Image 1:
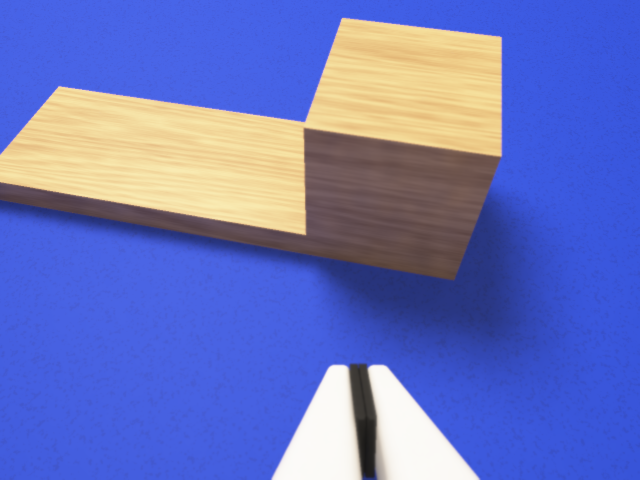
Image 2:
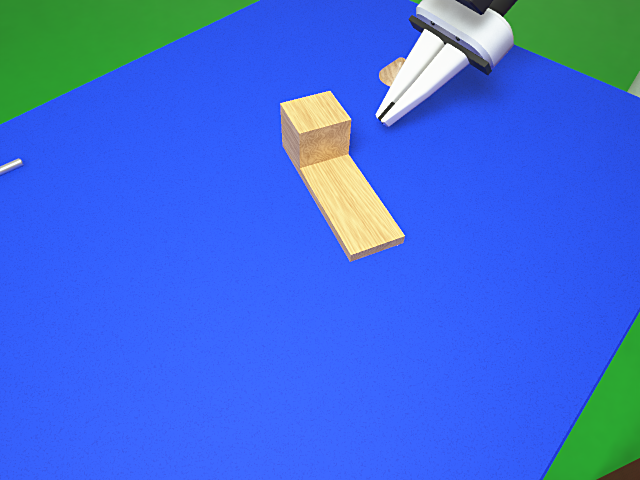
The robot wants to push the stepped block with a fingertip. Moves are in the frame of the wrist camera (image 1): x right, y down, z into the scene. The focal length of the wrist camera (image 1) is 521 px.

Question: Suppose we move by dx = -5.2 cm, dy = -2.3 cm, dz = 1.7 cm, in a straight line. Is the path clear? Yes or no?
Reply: Yes
